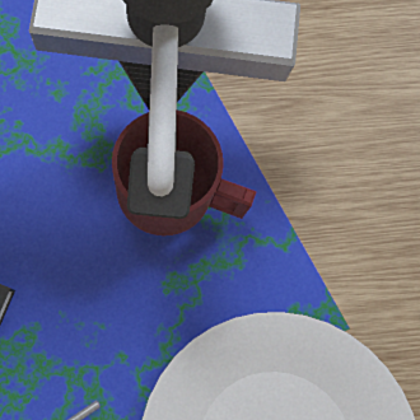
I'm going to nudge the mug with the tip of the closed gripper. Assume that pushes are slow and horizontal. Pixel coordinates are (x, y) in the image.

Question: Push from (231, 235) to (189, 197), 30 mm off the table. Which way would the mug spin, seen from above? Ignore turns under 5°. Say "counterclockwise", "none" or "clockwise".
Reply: none
